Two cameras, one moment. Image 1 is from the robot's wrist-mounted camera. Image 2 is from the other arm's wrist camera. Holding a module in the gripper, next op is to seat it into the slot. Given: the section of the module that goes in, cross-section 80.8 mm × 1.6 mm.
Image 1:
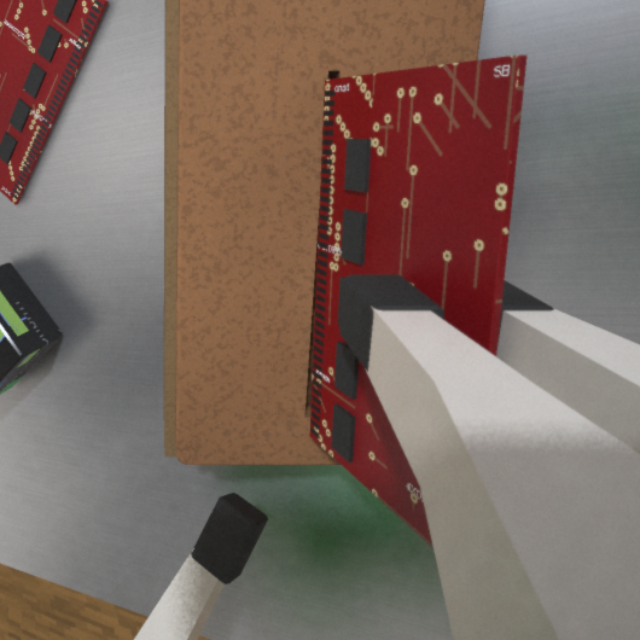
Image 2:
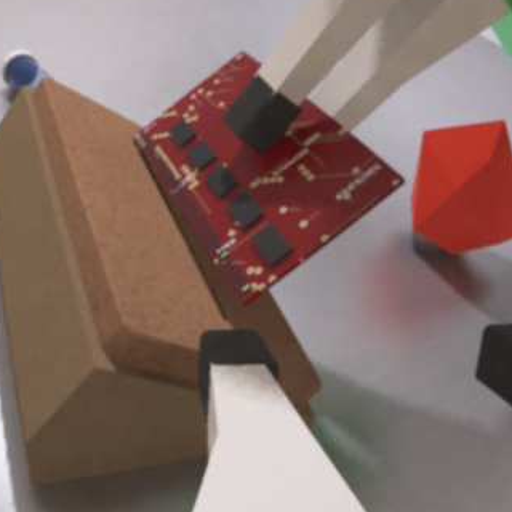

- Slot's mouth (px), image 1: (321, 256)
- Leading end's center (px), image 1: (319, 267)
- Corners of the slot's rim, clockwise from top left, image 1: (328, 75), (339, 75), (315, 413), (305, 413)
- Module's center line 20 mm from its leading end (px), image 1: (379, 292)
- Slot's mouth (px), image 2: (172, 213)
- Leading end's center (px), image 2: (178, 205)
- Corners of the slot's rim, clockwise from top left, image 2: (132, 140), (138, 143), (229, 319), (221, 316)
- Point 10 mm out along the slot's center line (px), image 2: (195, 186)
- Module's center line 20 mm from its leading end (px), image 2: (237, 159)
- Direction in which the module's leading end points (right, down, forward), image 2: [-0.77, 0.60, 0.22]
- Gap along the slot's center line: 3.5 mm
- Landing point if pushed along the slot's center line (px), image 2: (170, 214)
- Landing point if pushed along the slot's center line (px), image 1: (315, 263)
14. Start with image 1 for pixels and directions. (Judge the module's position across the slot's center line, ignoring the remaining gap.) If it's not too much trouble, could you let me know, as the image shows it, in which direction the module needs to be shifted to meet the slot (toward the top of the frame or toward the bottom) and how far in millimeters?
Toward the top of the frame, 1.5 mm
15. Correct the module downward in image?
No
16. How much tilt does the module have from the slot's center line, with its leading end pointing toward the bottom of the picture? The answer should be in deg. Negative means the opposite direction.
3
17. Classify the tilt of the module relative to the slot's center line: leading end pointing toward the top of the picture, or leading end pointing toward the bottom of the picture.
Down
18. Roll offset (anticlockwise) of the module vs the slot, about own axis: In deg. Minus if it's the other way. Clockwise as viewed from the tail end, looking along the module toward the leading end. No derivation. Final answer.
0
